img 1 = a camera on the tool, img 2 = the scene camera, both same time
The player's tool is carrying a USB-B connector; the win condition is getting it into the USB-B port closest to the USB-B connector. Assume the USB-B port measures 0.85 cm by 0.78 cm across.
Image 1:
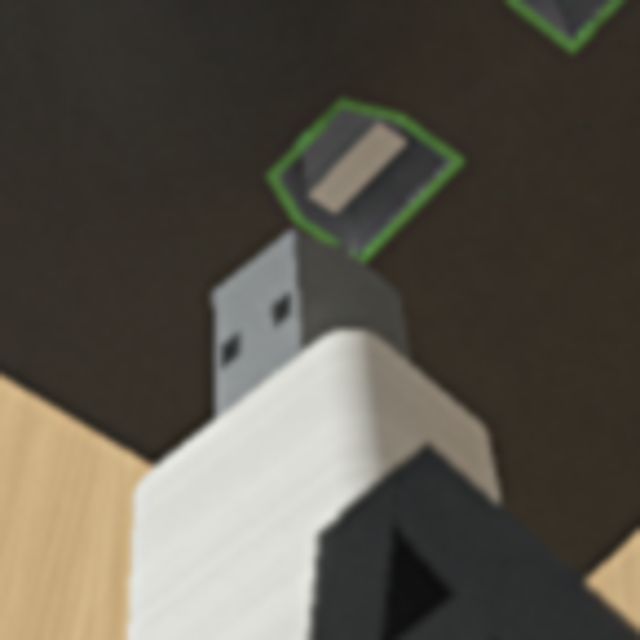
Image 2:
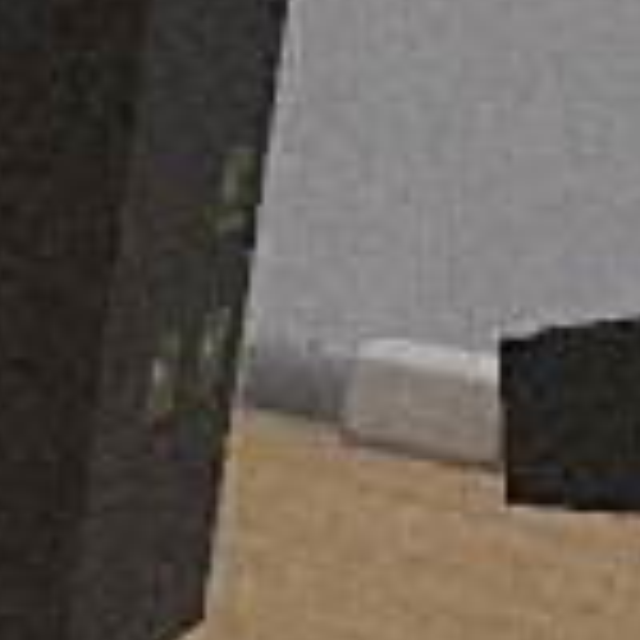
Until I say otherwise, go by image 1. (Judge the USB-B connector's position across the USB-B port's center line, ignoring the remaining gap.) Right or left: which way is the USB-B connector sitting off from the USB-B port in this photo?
left
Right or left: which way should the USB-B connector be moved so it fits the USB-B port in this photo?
right
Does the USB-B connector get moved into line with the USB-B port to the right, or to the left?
right
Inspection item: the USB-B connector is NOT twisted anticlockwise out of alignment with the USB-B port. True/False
True
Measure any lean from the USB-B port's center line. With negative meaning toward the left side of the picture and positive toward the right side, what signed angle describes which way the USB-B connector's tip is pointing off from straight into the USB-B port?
+2.1°
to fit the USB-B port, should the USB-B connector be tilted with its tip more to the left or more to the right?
left
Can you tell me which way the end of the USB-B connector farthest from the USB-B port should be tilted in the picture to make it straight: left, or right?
Right
